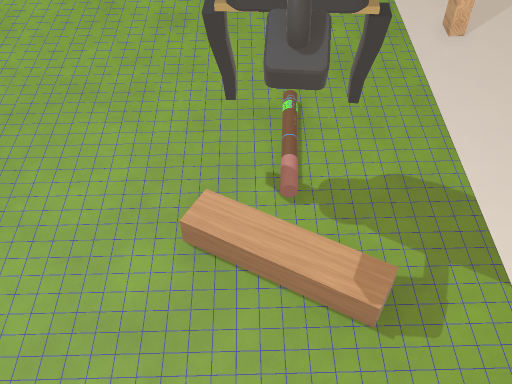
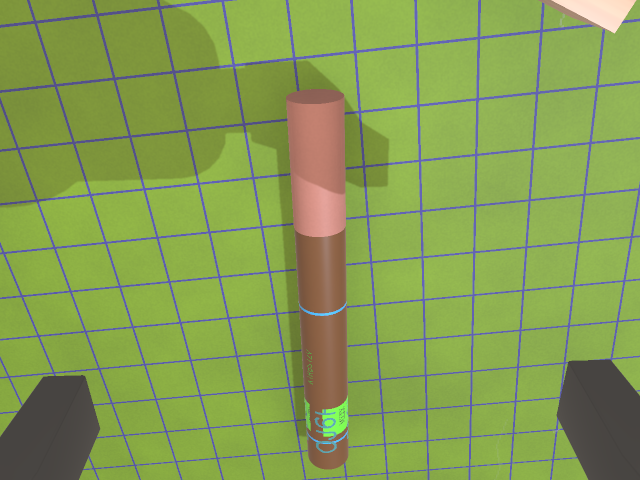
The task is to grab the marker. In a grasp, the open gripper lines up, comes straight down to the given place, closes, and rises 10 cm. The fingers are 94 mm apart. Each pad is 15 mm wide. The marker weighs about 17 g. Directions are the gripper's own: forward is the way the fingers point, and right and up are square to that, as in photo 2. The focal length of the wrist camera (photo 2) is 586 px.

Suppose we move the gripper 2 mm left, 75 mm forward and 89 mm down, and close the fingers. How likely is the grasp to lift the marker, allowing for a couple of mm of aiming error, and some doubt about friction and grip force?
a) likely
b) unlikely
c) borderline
a

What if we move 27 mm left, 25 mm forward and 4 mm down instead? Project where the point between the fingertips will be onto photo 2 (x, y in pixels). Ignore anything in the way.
(212, 339)
